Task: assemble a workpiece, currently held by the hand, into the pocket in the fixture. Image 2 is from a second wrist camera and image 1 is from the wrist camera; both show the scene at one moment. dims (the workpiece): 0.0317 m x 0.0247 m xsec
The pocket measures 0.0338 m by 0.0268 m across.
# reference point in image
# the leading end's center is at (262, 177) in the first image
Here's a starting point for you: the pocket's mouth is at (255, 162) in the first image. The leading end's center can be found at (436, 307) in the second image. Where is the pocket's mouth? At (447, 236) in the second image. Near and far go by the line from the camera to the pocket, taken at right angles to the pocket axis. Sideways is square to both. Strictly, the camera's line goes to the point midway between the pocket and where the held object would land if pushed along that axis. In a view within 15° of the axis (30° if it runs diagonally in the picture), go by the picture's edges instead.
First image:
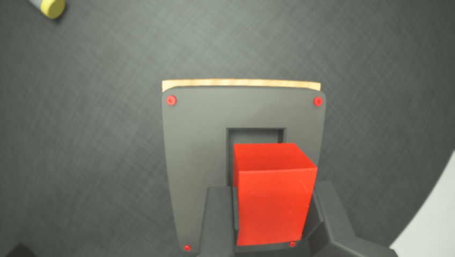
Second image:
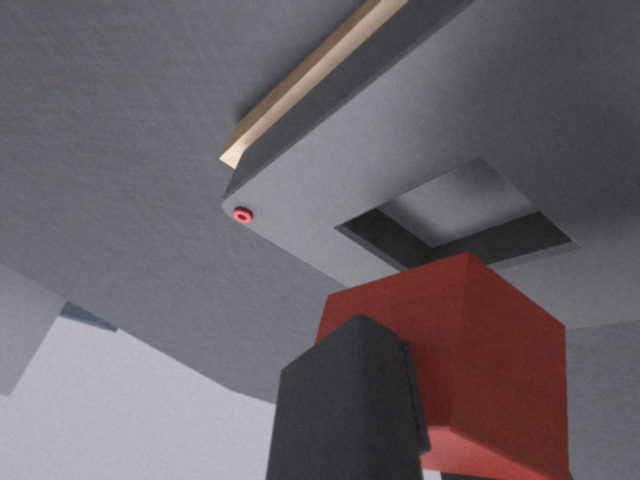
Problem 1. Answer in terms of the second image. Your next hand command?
It's lined up and straight, so guide it straight in.
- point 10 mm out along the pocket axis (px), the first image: (258, 172)
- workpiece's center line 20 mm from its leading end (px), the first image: (272, 205)
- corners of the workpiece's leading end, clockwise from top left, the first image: (233, 143), (293, 142), (284, 205), (232, 208)
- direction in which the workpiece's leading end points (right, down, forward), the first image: [-0.03, -0.27, 0.96]
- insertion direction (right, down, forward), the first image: [-0.03, -0.27, 0.96]
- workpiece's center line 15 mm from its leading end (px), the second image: (425, 393)
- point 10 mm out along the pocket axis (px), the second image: (441, 282)
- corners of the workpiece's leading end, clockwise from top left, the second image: (328, 293), (468, 248), (565, 323), (416, 345)
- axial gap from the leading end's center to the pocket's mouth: 15.2 mm
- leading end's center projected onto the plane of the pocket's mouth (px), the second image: (445, 235)
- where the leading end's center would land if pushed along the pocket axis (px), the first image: (256, 162)

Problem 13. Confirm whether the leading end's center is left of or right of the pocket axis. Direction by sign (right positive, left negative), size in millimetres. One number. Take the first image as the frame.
0.5
